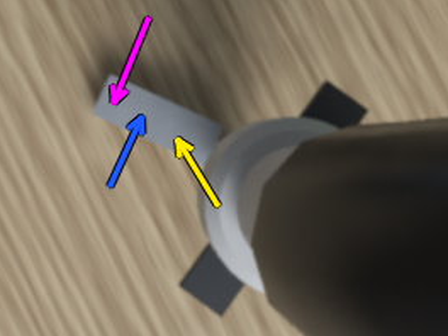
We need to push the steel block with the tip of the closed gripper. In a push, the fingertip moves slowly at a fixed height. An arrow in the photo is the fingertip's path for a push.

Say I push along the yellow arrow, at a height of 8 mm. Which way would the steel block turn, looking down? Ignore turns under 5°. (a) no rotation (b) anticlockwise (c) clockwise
b
